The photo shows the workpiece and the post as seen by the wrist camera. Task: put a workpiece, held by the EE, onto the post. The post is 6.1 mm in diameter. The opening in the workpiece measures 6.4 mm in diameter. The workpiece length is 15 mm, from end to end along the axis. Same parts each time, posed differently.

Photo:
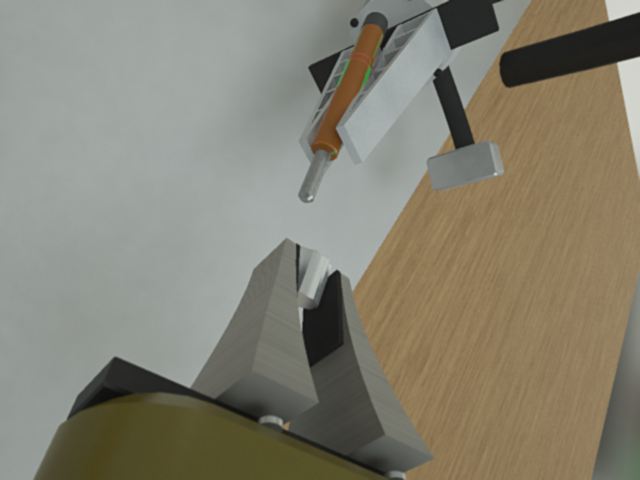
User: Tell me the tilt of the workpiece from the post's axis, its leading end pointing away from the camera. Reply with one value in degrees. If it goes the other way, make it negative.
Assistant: -2
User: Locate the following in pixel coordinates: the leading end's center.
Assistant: x=309, y=258
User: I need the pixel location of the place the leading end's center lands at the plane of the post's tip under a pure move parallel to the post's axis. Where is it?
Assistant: x=328, y=207
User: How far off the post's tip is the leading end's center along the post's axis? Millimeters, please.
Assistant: 21 mm

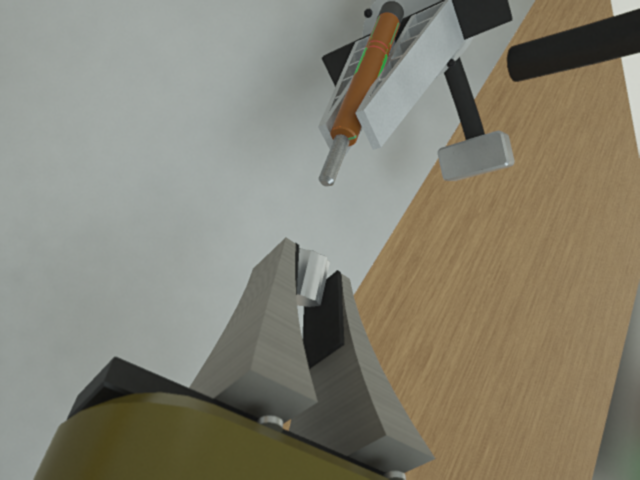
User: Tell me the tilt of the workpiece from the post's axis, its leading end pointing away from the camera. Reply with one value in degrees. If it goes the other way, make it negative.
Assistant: -7
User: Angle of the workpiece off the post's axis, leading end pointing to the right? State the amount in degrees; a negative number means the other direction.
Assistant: -7
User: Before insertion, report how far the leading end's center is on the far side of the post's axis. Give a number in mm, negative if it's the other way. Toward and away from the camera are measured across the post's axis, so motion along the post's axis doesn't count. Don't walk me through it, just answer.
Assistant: -1
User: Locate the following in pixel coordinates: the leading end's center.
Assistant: x=306, y=256
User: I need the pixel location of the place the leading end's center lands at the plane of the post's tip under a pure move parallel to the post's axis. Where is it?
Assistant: x=333, y=185
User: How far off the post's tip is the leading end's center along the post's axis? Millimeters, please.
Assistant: 31 mm

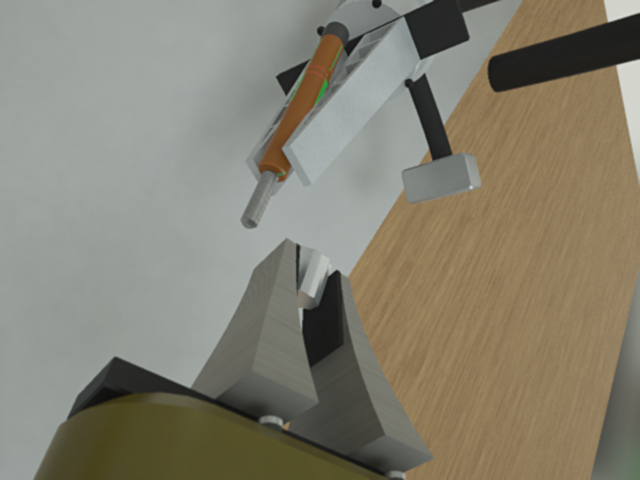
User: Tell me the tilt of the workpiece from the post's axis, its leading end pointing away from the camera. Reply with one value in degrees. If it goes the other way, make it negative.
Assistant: 1
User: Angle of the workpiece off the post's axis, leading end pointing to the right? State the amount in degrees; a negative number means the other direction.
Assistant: 0
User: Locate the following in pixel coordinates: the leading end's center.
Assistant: x=309, y=258
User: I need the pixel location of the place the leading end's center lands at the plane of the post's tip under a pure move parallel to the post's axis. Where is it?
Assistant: x=311, y=251
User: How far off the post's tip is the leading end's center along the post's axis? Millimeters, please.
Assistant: 3 mm

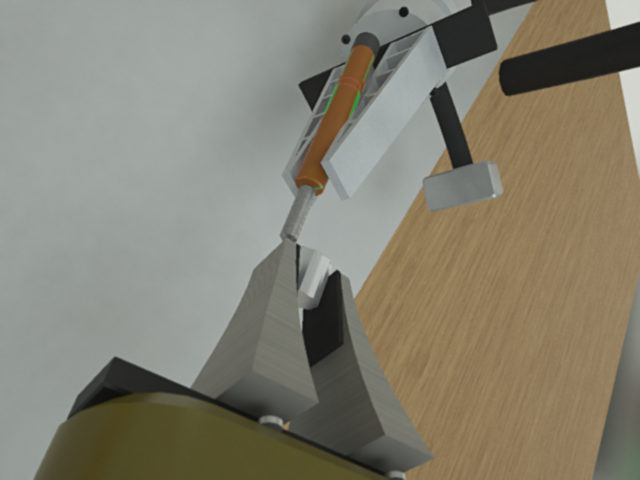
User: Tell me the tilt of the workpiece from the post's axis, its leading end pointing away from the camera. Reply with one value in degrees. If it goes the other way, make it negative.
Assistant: 0
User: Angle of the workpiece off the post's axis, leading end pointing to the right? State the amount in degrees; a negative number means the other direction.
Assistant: 1
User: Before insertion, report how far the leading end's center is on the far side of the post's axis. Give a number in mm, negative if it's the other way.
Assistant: 2
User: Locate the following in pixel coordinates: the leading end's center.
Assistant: x=309, y=258
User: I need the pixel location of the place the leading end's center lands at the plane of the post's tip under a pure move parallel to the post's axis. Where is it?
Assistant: x=311, y=253
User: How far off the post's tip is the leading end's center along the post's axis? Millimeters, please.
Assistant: 2 mm

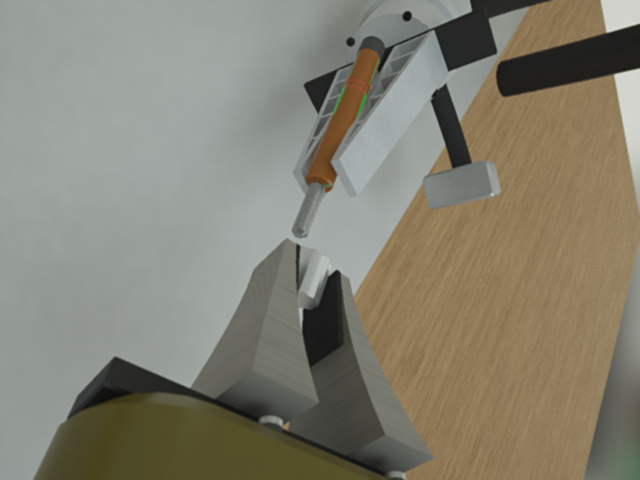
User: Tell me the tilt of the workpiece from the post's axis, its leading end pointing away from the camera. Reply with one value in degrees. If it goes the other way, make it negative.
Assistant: 0
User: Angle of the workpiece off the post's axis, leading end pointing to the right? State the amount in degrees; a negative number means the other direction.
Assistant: 0
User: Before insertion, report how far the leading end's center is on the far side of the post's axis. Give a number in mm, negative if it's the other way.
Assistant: -4
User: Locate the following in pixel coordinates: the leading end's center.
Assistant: x=309, y=258
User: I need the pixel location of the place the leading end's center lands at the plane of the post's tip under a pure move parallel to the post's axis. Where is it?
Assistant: x=317, y=237
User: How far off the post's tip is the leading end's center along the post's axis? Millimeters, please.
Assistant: 8 mm

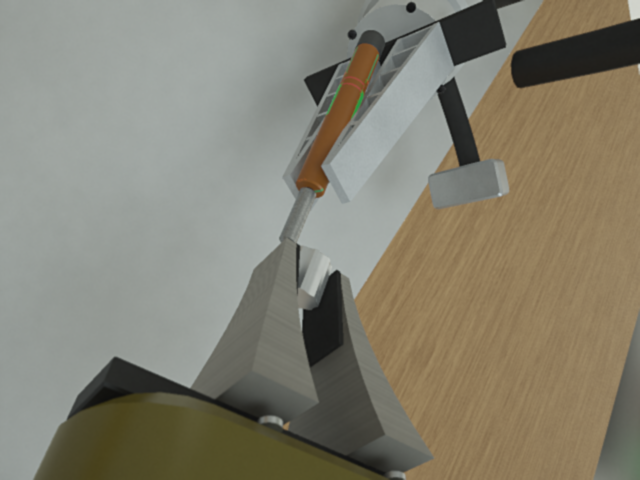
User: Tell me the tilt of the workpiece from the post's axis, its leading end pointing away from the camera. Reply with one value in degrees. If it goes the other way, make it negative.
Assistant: 5
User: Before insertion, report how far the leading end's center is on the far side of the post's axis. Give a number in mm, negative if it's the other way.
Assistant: 1
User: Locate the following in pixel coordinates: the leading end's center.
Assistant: x=310, y=258
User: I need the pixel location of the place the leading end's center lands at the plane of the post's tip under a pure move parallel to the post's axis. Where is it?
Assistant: x=311, y=256
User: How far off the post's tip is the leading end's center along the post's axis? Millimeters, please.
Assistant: 1 mm

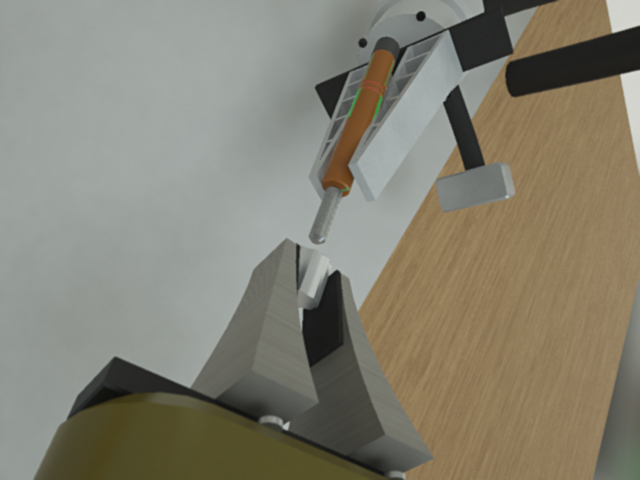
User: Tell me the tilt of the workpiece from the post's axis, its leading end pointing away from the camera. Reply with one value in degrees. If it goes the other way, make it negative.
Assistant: 0
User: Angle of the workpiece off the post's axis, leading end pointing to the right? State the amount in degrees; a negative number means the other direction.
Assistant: 0
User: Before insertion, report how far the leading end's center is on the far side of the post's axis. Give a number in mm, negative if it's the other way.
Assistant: 0
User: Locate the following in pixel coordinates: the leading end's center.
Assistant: x=309, y=258
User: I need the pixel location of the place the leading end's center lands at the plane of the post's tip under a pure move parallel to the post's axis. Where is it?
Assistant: x=315, y=242
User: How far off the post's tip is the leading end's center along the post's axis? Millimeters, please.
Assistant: 7 mm
